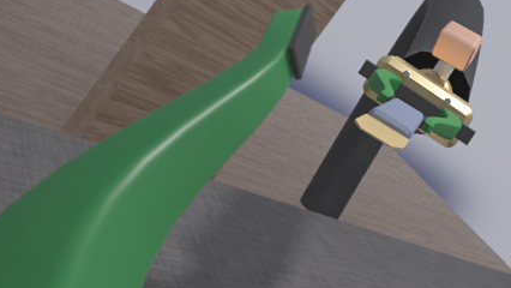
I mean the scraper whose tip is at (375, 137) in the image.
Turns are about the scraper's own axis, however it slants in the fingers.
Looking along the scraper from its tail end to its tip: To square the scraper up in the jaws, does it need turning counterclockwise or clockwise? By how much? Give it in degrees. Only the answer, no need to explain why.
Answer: 2.1 deg counterclockwise
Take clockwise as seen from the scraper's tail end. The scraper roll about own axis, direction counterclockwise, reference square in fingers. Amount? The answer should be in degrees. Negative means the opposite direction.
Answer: -2.1
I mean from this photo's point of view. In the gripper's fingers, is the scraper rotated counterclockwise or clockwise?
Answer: counterclockwise
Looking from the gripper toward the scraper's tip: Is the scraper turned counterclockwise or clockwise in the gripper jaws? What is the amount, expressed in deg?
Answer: 2.1 deg clockwise
